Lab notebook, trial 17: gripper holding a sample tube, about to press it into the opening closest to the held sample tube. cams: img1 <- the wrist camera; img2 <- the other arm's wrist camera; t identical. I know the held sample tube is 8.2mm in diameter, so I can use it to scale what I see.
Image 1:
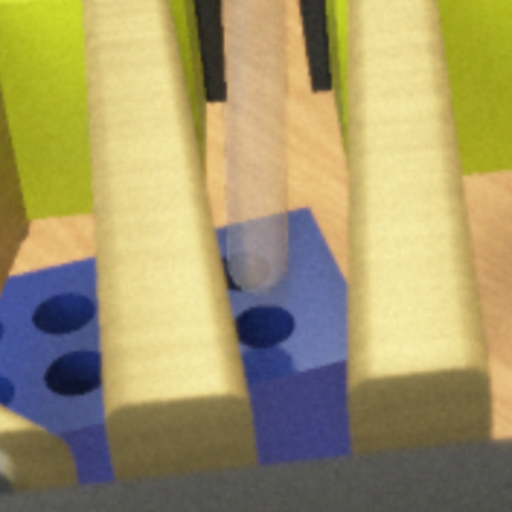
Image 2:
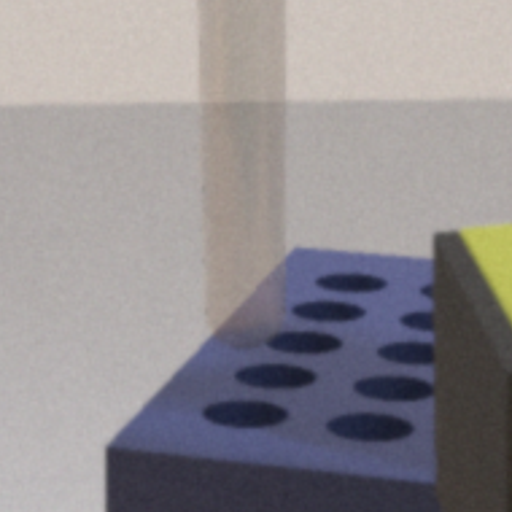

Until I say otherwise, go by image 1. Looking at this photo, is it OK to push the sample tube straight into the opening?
Not yet. Swing the sample tube's top 4° left, pivoting on its lower end. Then slide it straight in.
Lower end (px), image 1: [258, 286]
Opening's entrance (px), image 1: [263, 326]
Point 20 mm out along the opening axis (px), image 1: [250, 207]
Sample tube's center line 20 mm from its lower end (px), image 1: [255, 162]
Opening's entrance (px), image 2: [245, 414]
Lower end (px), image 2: [245, 346]
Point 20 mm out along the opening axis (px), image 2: [250, 218]
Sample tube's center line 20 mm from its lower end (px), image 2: [243, 148]
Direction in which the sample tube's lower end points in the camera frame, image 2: [0.02, 0.88, 0.47]
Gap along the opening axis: 7.1 mm
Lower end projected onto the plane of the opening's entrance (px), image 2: [243, 413]
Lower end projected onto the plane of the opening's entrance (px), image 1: [263, 327]
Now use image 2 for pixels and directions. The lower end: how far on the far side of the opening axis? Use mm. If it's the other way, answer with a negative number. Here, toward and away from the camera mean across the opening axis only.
+0.1
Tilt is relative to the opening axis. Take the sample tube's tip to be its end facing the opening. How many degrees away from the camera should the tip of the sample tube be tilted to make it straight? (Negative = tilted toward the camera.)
-3°
